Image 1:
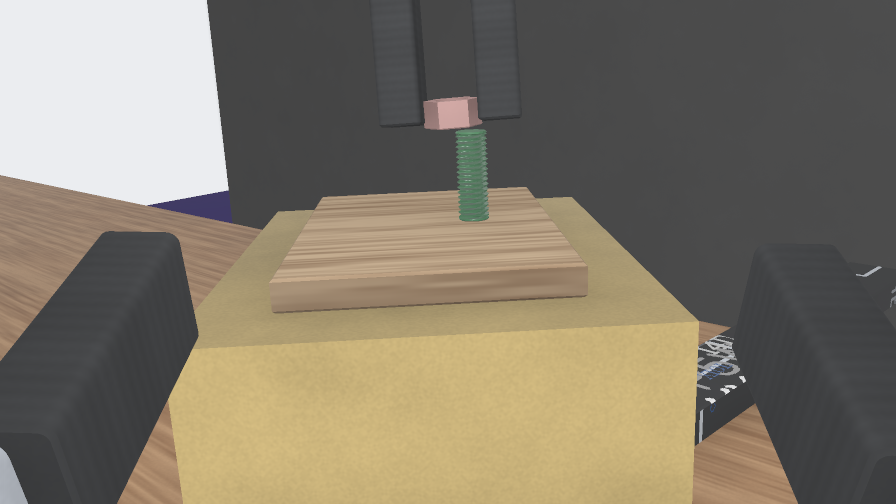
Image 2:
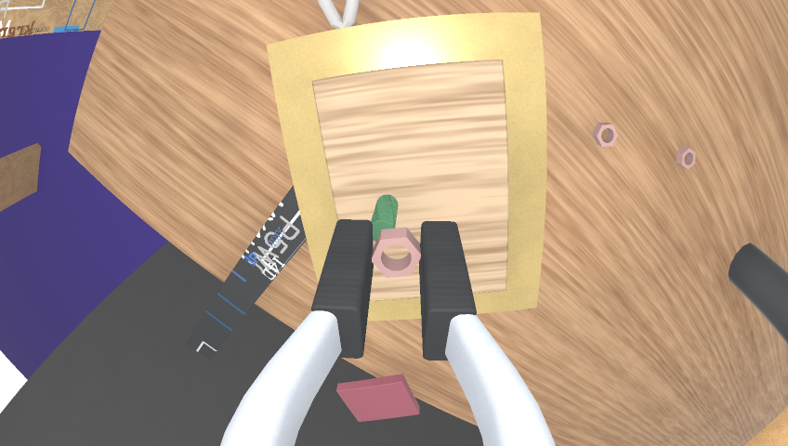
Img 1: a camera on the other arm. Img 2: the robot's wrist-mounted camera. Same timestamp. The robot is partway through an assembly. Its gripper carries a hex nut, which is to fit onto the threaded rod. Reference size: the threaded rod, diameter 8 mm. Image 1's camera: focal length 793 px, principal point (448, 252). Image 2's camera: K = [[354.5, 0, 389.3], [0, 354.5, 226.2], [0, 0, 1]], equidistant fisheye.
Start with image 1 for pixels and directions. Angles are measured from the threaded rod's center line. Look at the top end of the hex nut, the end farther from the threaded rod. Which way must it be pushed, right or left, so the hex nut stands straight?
Right
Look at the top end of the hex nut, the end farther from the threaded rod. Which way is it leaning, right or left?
Left
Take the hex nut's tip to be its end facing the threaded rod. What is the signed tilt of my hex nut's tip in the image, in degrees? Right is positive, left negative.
2.3°
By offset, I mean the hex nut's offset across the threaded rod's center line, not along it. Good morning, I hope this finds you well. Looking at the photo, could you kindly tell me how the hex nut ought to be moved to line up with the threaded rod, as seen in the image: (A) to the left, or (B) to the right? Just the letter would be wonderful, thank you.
B
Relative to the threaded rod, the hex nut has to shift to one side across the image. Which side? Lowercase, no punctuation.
right
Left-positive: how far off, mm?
4.3 mm
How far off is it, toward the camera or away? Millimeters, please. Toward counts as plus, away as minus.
-4.8 mm
